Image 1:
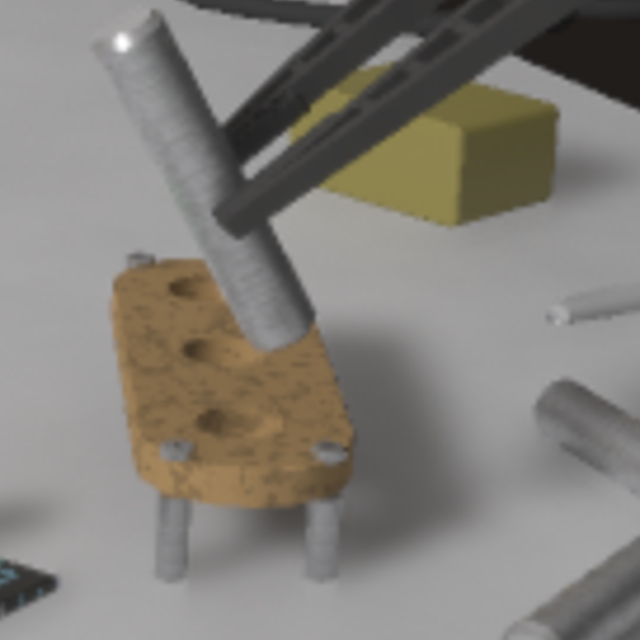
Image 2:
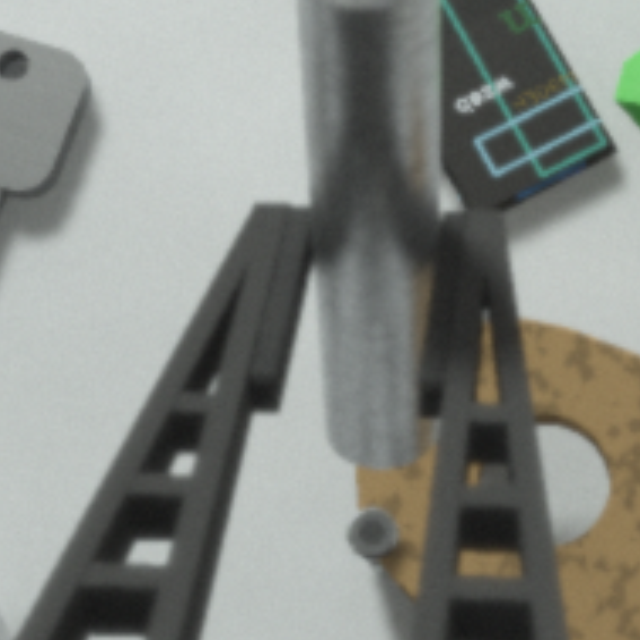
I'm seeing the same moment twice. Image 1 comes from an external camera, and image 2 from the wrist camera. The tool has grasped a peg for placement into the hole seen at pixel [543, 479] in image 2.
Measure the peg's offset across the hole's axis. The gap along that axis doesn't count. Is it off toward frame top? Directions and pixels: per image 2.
Yes
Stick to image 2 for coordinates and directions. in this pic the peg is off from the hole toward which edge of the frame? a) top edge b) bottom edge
a
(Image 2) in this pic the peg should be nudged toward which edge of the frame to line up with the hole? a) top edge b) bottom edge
b
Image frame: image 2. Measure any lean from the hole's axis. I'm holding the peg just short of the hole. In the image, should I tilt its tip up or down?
Up
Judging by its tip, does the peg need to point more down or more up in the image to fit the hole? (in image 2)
up
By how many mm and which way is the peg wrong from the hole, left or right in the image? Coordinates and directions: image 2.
15.2 mm left
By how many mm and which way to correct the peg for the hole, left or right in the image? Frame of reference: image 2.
15.2 mm right
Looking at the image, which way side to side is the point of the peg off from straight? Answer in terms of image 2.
Left
